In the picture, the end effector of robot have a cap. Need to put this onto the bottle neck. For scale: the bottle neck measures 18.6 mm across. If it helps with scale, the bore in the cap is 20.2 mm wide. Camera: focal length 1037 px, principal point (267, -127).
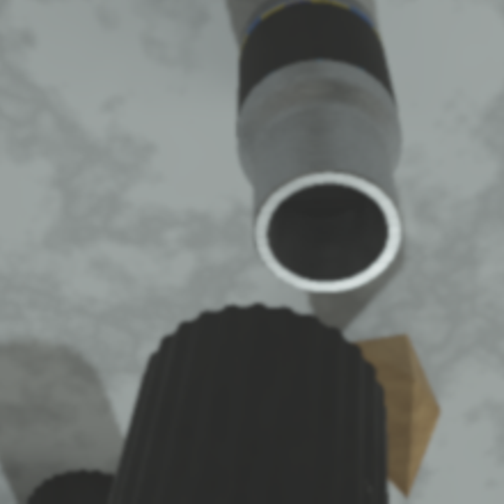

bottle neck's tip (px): (327, 233)
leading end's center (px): (262, 404)
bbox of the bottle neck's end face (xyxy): [252, 170, 402, 293]
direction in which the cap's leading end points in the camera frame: [0.09, -0.31, 0.95]
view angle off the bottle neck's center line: 40 degrees
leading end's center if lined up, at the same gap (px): (342, 397)
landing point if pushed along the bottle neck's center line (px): (261, 240)

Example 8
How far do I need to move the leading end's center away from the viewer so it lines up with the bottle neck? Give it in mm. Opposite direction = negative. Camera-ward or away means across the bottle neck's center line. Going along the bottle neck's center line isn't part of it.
-0.5

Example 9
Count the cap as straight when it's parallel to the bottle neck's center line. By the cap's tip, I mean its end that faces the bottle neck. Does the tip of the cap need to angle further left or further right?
Further left
